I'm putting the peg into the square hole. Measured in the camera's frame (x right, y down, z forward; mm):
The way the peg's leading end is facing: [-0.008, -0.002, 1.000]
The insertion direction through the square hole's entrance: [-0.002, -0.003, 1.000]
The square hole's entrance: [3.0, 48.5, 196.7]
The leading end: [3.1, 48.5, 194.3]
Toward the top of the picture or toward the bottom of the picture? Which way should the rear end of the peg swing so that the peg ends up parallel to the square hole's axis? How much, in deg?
0°
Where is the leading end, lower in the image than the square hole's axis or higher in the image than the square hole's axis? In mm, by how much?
0.0 mm
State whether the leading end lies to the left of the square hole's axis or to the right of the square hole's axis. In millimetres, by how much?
0.0 mm
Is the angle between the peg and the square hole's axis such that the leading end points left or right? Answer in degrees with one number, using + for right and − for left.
0
